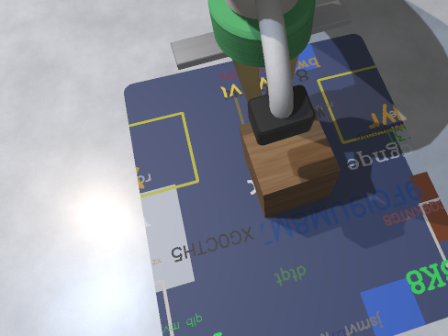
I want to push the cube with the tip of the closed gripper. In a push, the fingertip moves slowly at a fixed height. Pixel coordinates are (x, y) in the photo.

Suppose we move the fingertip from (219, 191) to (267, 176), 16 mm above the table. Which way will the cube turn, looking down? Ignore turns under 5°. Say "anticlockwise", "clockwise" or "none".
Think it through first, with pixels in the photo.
In the photo, it goes mostly right.
The center of mass is at (287, 163). Projected to the push's height, it's at (286, 169).
The push's line passes through the center of mass.
Pushing right, through the center of mass, slides it with almost no turn.
Answer: none
